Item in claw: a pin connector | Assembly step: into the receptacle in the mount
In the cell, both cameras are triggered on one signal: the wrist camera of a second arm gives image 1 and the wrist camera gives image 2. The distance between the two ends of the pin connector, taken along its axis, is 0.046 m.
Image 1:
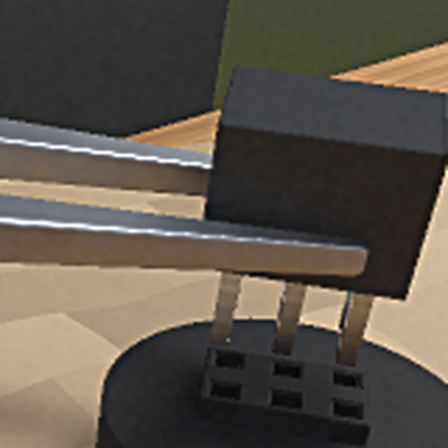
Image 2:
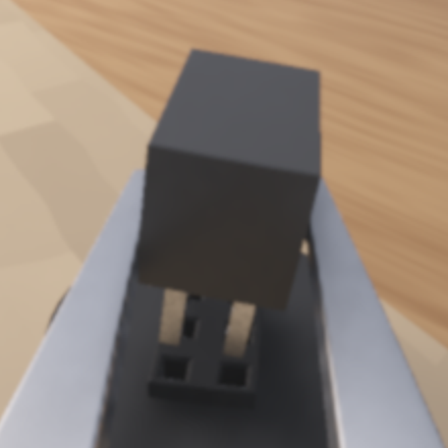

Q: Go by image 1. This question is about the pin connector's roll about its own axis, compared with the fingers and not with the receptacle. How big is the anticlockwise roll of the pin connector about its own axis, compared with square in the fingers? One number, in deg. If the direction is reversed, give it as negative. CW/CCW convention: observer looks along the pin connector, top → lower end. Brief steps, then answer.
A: Across its lower end, its midline runs from (214, 320) to (356, 344)
Square in the fingers, that would run from (213, 324) to (356, 339)
So it's rolled about 6° clockwise
Final answer: -6
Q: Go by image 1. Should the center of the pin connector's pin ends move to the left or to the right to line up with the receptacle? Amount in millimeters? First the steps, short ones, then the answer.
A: Lower end at (284, 332), receptacle at (286, 383)
Gap along the axis ≈ 11.2 mm
Pushed straight in, it lands at (273, 381)
Its miss has a component of 12.7 px to the left
Scale that way ≈ 5.06 px/mm
Offset = 12.7 / 5.06 = 2.5 mm
Final answer: 2.5 mm right
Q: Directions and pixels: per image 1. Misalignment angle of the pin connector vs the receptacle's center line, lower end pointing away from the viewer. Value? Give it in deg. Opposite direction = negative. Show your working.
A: If it were straight, the pin connector would be seen about 62° from end-on
It's seen about 57° from end-on
Its top leans 62 - 57 = 5° toward the viewer, so its lower end points away from the viewer
Final answer: 5
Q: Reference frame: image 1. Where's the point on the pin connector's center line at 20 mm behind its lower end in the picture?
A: (305, 241)
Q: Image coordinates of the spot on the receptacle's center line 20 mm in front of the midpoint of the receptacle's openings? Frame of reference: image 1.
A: (306, 293)
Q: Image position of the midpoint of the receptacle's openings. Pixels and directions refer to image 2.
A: (211, 329)
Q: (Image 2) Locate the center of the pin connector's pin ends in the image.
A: (211, 300)
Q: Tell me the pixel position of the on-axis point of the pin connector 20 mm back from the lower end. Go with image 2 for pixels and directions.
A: (225, 223)
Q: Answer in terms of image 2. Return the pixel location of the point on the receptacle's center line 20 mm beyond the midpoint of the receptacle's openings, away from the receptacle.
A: (215, 259)
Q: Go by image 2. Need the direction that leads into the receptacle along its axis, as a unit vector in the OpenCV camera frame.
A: [-0.04, 0.92, 0.40]
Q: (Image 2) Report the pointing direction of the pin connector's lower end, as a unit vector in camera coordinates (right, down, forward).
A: [-0.13, 0.91, 0.40]
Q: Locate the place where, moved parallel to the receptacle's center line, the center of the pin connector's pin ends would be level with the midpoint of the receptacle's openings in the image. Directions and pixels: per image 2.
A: (209, 337)
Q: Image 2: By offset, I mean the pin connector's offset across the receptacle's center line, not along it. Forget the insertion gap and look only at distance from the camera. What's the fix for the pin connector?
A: Move it away from the camera.
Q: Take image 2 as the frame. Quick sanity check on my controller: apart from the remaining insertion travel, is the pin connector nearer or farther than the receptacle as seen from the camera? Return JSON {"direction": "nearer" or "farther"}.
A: {"direction": "nearer"}
